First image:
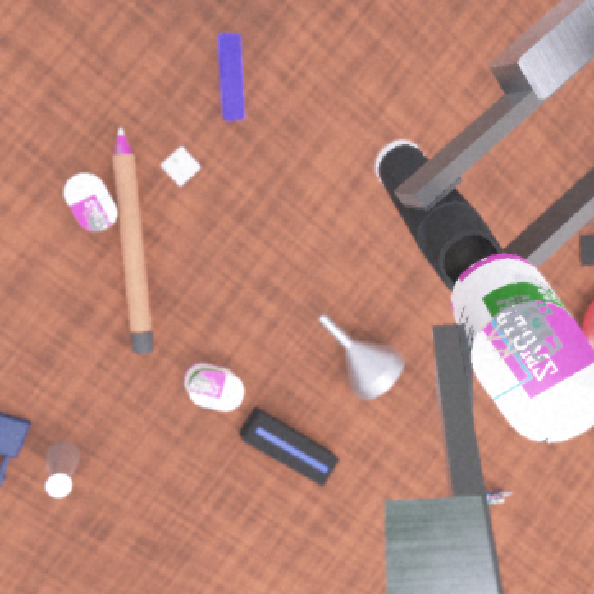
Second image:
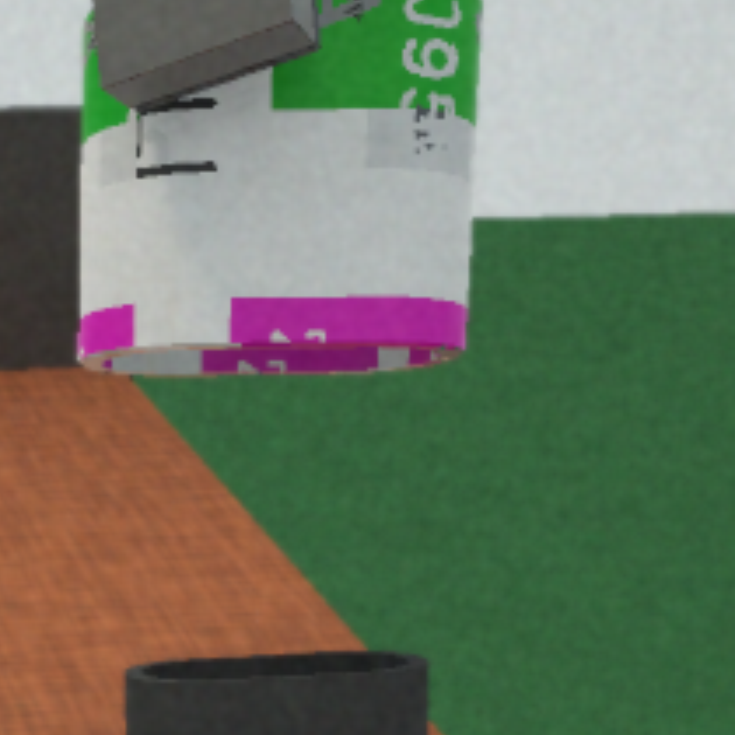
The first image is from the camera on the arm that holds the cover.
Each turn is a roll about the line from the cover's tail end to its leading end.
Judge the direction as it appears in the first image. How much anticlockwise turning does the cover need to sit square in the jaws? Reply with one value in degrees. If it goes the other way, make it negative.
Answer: -29
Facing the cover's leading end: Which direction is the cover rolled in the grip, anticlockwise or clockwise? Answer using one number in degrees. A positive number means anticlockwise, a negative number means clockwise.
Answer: -29
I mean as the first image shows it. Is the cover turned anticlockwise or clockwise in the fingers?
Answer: Anticlockwise
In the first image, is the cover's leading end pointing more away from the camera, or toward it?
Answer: Away
